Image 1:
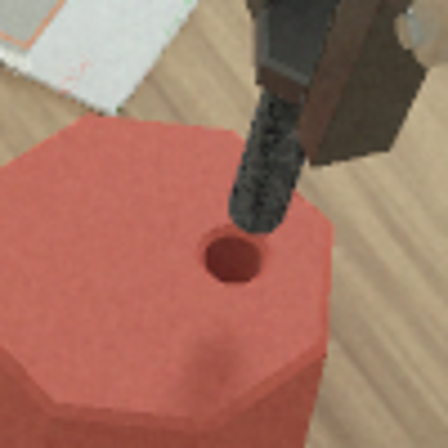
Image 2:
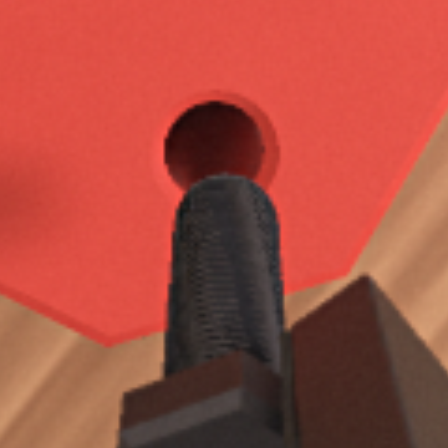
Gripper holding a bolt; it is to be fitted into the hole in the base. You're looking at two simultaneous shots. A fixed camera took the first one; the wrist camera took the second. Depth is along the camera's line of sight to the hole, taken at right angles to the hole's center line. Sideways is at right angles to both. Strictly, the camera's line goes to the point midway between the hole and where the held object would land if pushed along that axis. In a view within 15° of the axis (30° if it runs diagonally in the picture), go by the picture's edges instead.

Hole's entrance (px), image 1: (233, 255)
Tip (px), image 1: (256, 210)
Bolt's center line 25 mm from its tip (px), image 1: (280, 136)
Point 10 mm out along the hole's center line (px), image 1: (239, 221)
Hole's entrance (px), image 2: (215, 154)
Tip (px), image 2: (226, 221)
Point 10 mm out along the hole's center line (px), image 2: (226, 180)
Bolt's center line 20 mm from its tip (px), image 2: (225, 305)
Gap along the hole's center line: 15.4 mm
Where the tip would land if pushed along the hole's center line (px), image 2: (208, 179)
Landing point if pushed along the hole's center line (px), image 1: (246, 263)

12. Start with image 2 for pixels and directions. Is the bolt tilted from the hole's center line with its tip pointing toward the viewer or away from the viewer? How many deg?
Toward, 2°

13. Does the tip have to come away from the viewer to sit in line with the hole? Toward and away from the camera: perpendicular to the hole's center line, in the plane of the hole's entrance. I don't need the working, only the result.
No

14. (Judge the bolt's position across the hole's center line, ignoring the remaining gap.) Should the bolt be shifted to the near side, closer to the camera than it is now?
Yes

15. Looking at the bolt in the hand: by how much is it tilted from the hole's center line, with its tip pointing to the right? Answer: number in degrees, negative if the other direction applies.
8

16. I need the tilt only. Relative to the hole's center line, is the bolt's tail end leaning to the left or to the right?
Left
